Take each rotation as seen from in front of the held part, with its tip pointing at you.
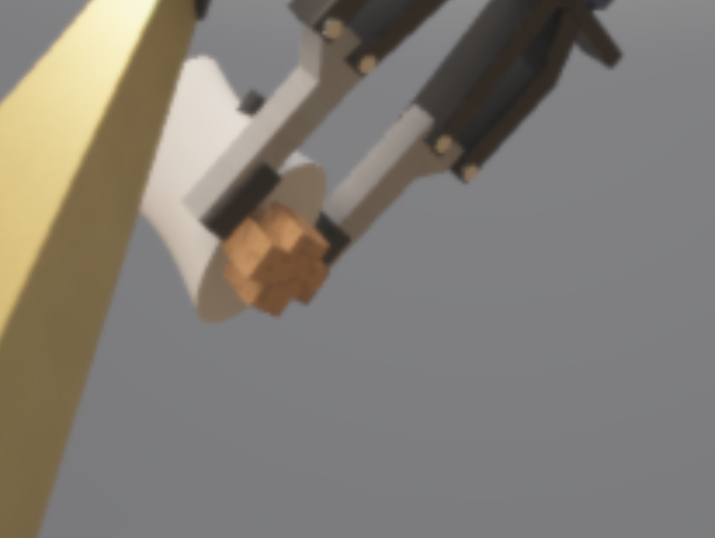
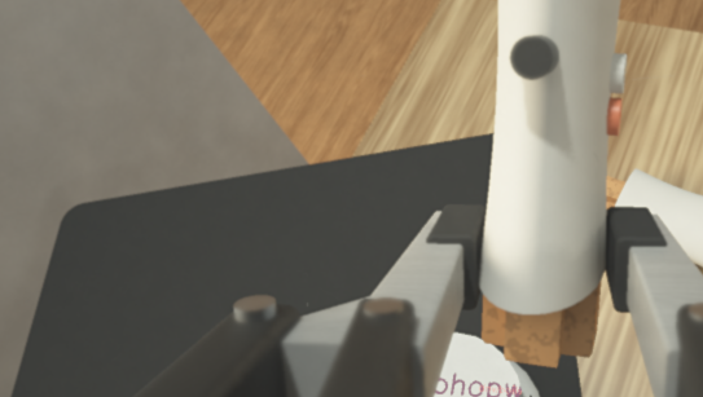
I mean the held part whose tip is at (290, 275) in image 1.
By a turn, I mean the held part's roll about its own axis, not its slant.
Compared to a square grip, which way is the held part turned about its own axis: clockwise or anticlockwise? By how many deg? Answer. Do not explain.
anticlockwise, 9 degrees

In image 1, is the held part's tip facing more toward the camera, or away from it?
toward

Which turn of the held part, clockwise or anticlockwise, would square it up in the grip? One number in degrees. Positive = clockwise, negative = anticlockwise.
9
